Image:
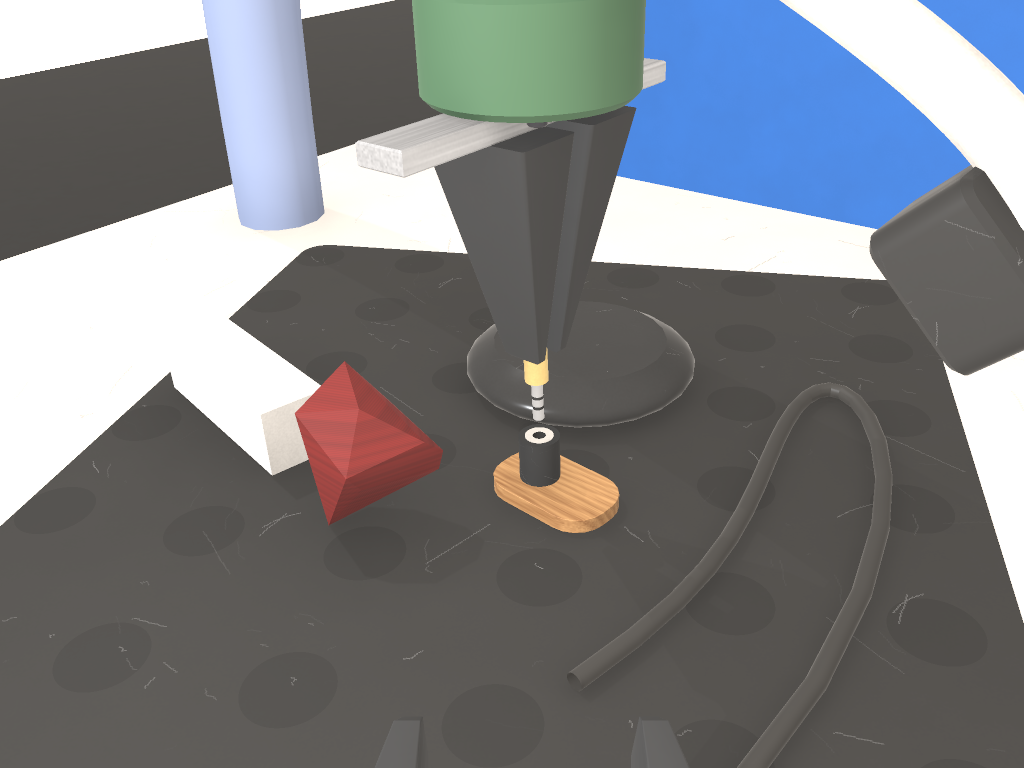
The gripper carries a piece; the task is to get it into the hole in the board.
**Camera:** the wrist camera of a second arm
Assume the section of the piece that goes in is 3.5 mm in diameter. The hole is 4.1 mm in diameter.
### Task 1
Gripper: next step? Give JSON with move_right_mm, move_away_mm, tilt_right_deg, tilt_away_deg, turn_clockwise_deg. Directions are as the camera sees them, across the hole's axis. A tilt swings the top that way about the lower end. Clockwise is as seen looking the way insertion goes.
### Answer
{"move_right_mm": 0.1, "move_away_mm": 0.1, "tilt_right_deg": 2, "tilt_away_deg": 1, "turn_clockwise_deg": 0}
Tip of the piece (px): x=538, y=418
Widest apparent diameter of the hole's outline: 13 px
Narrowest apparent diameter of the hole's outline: 7 px
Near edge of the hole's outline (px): x=539, y=438
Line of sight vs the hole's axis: 57°
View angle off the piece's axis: 57°
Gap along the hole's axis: 6.1 mm
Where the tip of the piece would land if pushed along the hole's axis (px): x=539, y=435
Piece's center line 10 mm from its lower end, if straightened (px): x=538, y=390
